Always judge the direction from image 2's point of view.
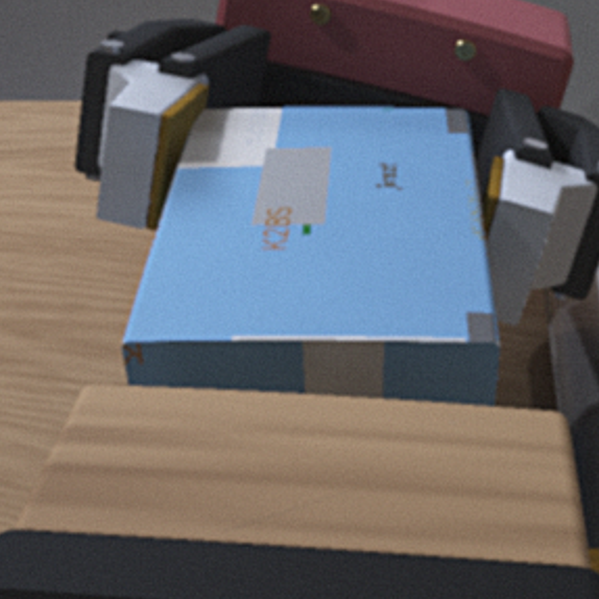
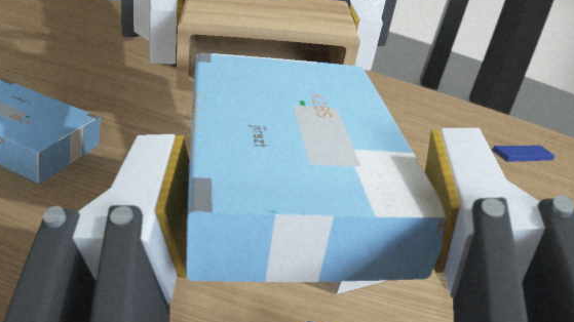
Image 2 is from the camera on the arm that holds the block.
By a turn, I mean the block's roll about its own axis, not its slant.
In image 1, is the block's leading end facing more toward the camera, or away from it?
toward

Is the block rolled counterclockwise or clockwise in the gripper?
clockwise

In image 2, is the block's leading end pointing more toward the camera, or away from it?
away
